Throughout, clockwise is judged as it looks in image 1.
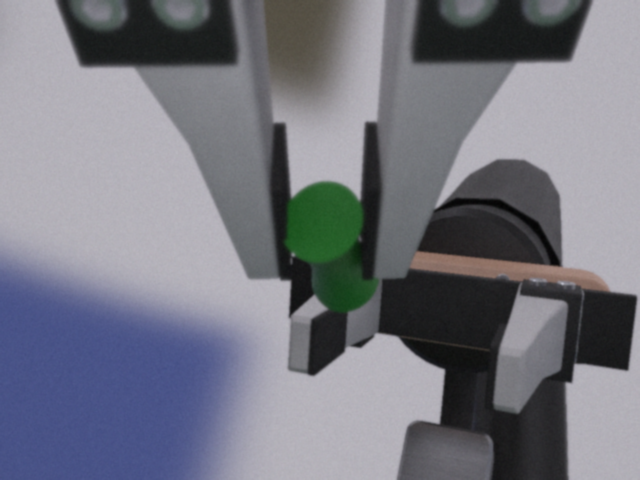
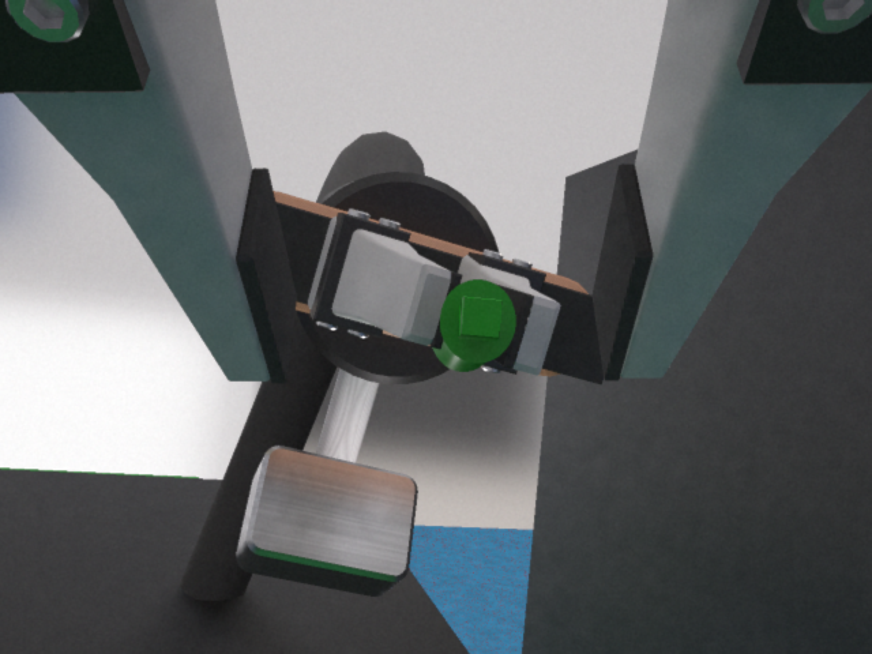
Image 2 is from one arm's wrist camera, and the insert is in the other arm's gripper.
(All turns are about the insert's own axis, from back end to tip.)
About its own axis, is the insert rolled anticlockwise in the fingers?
no

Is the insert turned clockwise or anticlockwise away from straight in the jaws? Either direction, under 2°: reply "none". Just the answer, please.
clockwise
